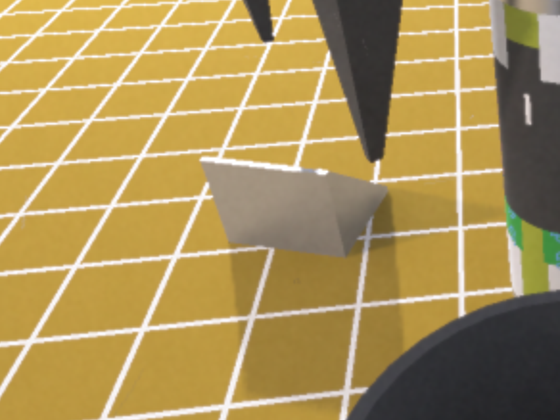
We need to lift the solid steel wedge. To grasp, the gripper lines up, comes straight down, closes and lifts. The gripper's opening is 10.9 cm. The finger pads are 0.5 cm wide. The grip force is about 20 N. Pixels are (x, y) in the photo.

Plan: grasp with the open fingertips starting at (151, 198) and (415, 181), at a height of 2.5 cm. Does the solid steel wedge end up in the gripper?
Yes.
